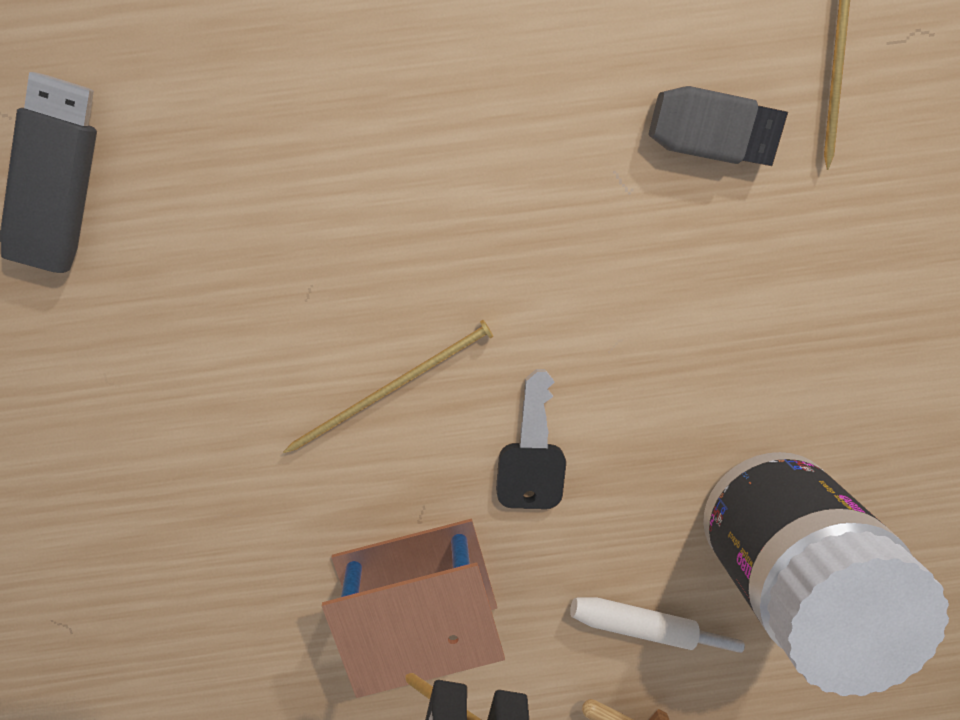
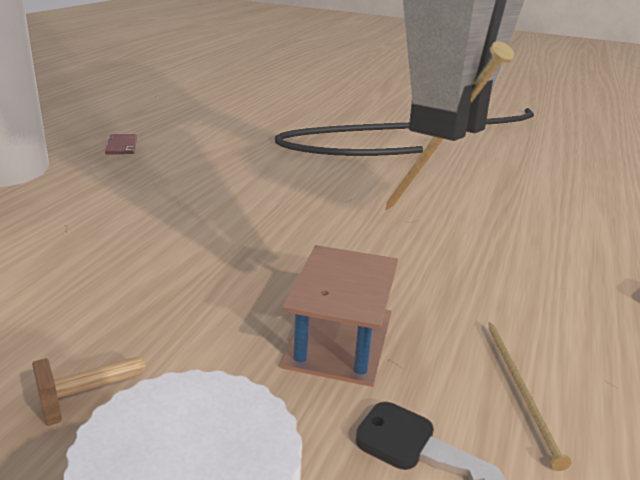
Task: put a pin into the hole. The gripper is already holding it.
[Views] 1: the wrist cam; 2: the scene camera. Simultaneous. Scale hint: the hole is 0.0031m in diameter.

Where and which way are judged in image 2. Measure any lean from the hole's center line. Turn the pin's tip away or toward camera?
toward
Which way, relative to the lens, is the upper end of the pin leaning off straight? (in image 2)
Toward the lens
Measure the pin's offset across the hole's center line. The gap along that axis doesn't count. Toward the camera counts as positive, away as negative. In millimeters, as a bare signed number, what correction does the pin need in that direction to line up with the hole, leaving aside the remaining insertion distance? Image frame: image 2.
5.8
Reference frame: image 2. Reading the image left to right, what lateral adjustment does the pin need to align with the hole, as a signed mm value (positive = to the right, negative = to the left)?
-17.8 mm
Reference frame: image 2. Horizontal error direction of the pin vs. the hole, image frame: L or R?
R
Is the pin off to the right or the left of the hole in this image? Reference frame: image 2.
The right
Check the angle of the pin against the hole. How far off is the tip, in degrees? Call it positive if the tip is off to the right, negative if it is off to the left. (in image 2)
-18°
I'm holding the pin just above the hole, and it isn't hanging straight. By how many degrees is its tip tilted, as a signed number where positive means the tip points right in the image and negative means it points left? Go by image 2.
-18°
